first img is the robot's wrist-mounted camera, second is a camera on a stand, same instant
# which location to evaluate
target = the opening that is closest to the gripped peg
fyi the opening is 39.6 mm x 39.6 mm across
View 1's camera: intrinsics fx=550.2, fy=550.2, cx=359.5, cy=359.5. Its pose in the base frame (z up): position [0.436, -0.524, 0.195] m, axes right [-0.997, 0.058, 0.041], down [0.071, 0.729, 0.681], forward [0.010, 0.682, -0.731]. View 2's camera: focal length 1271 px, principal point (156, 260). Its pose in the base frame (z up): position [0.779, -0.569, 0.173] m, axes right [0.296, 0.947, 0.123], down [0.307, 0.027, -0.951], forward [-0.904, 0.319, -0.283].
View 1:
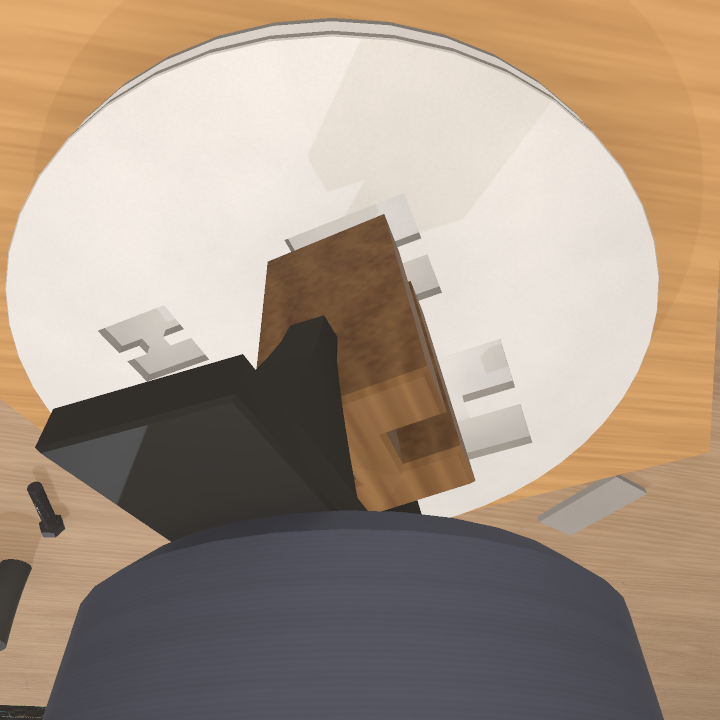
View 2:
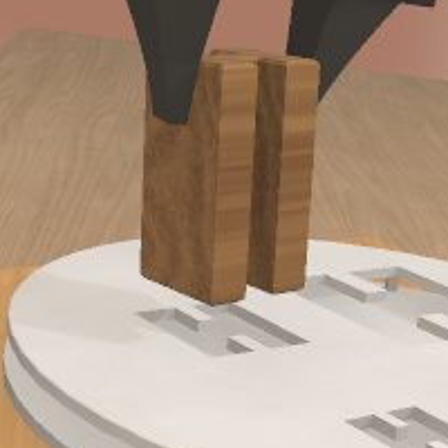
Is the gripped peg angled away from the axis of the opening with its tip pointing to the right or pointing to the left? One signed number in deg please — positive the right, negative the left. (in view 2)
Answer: 5
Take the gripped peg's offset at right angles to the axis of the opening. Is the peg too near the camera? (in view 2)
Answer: Yes
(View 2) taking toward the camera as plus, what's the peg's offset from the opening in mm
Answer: +7.3 mm
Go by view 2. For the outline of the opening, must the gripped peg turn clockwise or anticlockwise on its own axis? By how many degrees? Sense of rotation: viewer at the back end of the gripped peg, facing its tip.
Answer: anticlockwise, 1 degree
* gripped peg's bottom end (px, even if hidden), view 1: (348, 286)
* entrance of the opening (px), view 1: (366, 267)
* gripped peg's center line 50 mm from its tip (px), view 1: (363, 398)
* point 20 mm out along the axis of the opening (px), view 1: (370, 304)
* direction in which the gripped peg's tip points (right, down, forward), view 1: [-0.08, -0.62, 0.78]
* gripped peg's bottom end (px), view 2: (221, 284)
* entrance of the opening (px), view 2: (221, 327)
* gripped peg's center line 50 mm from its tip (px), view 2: (229, 119)
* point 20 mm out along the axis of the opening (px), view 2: (230, 266)
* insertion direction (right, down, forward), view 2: [-0.12, 0.95, 0.28]
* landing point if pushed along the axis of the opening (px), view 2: (214, 334)
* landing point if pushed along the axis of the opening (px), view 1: (347, 256)
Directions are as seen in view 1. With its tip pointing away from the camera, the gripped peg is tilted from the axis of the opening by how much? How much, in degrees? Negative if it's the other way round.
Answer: 5
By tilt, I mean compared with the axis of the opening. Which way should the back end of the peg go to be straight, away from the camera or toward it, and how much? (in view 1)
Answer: Away from the camera, 5 degrees.
